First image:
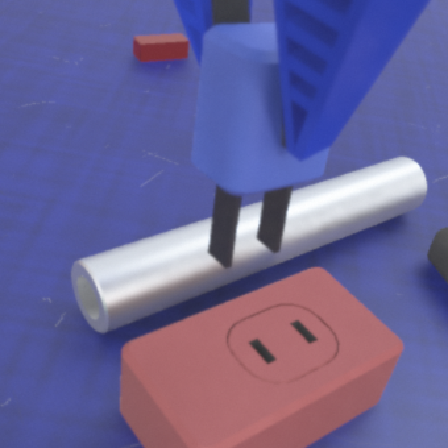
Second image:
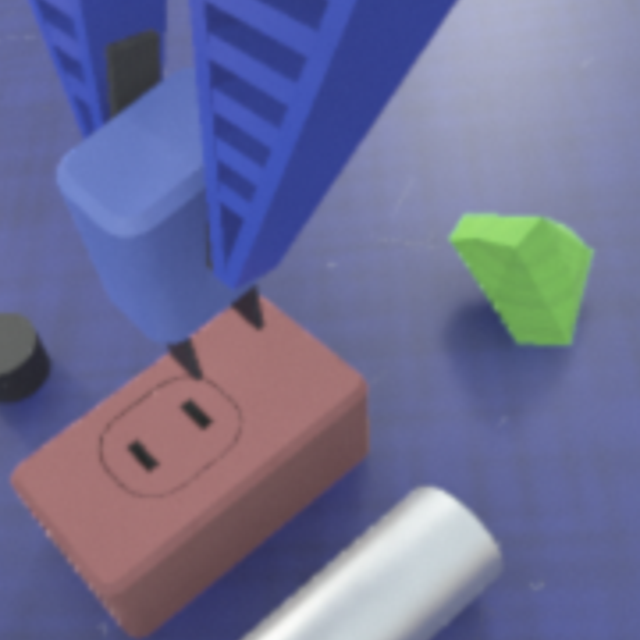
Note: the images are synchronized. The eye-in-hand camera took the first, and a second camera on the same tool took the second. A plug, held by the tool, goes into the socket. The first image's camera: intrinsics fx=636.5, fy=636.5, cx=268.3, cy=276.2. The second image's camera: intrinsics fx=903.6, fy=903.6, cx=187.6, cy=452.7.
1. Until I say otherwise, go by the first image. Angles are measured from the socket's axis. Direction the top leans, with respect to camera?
Away from the camera.
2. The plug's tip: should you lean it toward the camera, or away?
away
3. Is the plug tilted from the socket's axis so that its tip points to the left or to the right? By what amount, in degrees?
1 degree right
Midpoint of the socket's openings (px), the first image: (283, 341)
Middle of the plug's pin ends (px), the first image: (243, 253)
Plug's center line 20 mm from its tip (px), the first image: (258, 166)
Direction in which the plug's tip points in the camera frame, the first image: [-0.16, 0.81, 0.56]
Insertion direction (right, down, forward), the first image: [-0.17, 0.74, 0.65]
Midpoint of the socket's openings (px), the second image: (169, 434)
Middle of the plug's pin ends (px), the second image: (218, 343)
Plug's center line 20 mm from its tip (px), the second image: (196, 267)
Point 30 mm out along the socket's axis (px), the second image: (129, 331)
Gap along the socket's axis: 25 mm
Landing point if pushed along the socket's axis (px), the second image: (240, 427)
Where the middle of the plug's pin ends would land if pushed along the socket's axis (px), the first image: (228, 334)
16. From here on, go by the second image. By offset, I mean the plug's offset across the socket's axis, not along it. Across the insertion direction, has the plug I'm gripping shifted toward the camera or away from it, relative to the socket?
It has shifted toward the camera.
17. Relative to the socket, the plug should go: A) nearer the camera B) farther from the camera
B
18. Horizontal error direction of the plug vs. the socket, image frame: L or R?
R
